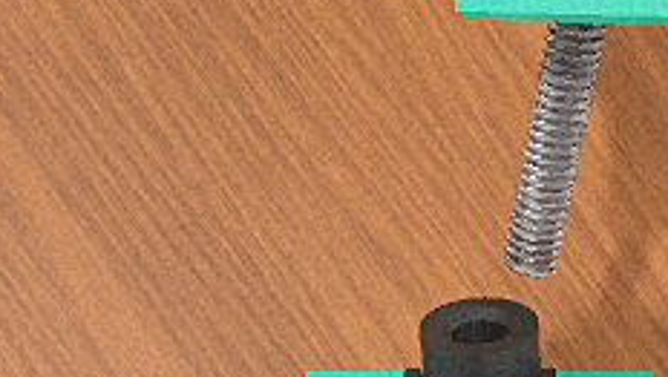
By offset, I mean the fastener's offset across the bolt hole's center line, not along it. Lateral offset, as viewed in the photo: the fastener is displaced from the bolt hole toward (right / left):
Right

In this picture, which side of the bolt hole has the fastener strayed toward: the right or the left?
It has strayed toward the right.

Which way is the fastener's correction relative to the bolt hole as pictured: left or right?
Left

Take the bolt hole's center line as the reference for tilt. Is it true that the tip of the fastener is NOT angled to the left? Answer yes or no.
no

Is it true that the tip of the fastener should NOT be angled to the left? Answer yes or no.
yes
